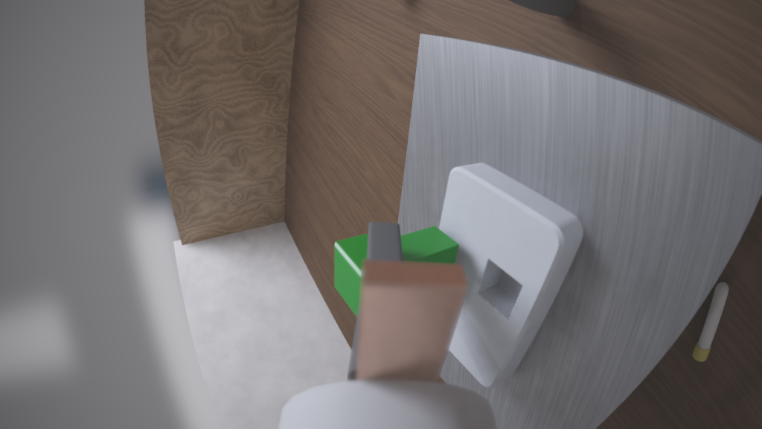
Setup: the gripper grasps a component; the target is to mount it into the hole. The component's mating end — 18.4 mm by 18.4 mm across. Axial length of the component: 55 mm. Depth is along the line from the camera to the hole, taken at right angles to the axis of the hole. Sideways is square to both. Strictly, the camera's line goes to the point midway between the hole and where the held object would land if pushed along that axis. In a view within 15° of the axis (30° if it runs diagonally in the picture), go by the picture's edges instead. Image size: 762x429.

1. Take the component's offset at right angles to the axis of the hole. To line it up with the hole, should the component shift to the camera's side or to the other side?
the camera's side
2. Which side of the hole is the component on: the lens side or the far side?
the far side
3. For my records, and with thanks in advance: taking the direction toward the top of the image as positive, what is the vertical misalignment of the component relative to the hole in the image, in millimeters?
+28 mm
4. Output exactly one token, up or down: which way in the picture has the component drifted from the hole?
up
